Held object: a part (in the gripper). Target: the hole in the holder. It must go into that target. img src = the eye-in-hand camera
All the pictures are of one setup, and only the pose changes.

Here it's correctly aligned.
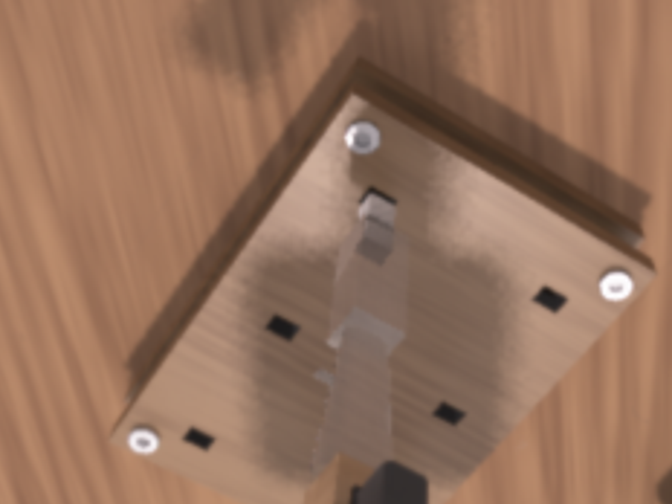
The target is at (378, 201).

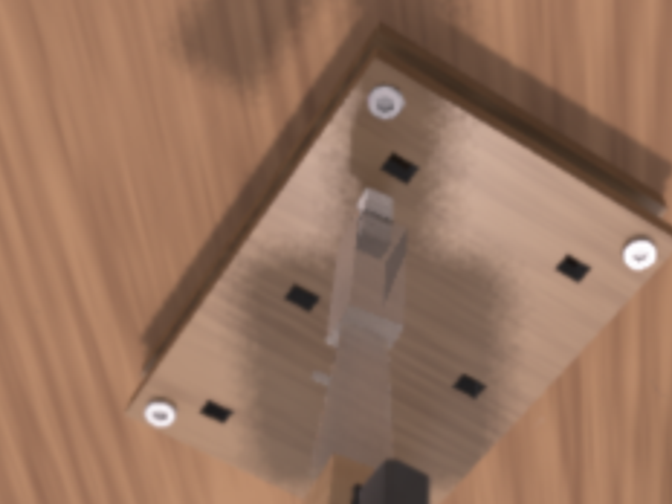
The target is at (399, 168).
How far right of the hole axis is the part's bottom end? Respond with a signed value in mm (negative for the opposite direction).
-3.8

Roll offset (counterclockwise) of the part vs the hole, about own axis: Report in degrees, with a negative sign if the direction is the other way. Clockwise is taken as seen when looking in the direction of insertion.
6

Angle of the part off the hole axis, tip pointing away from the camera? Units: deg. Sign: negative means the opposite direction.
-1

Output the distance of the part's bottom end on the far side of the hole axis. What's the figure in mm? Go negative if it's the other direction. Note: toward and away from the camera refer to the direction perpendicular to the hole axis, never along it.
5.3

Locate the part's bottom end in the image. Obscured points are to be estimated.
(375, 198)

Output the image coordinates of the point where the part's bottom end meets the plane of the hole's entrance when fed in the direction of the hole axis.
(376, 193)

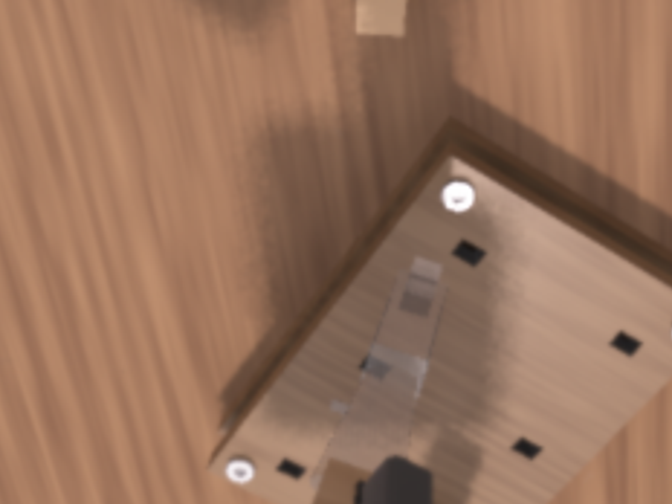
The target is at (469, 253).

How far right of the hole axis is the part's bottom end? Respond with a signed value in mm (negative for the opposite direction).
-7.7

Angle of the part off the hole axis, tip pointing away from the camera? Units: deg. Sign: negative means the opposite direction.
9

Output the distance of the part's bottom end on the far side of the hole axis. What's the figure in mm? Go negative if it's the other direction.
-4.1

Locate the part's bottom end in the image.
(427, 267)

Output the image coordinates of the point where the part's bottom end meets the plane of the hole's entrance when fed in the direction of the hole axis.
(428, 234)

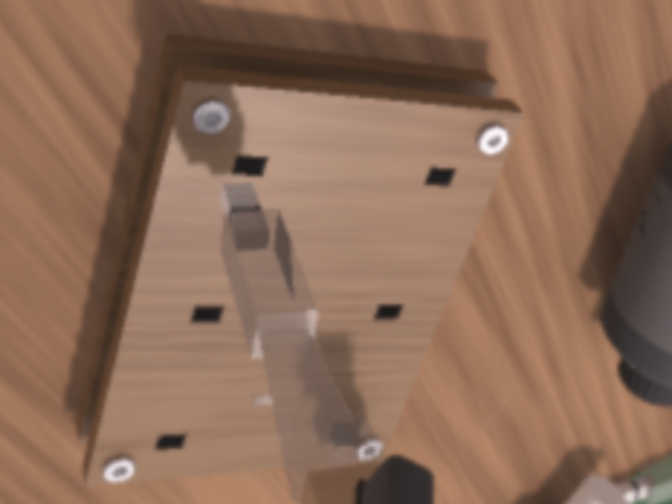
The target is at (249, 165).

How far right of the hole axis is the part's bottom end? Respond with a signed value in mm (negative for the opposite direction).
-3.7

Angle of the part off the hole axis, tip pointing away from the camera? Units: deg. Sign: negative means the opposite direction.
2

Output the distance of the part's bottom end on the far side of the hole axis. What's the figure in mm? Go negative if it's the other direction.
0.3

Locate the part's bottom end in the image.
(236, 190)

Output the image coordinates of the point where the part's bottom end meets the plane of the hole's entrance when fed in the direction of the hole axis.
(230, 175)

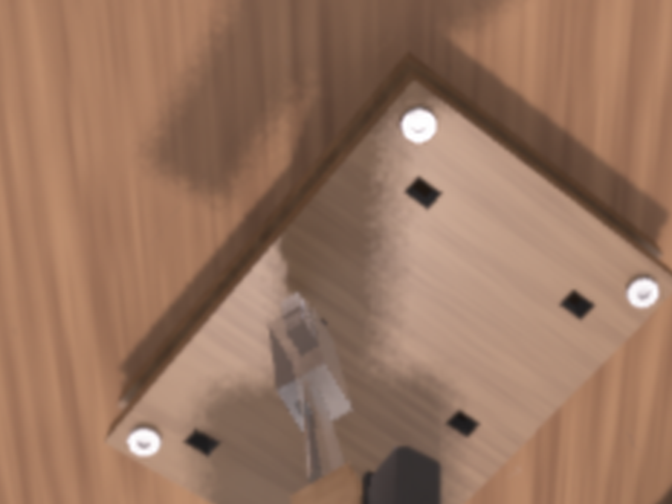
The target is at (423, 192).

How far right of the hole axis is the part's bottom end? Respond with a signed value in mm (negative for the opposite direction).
-23.3

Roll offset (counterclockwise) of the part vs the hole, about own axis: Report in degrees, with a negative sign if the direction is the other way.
-24

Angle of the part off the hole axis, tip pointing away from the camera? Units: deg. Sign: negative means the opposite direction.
9

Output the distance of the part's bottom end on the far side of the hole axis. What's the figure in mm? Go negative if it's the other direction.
19.9

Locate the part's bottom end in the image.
(295, 306)

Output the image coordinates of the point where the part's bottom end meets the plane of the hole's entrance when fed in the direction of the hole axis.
(296, 297)
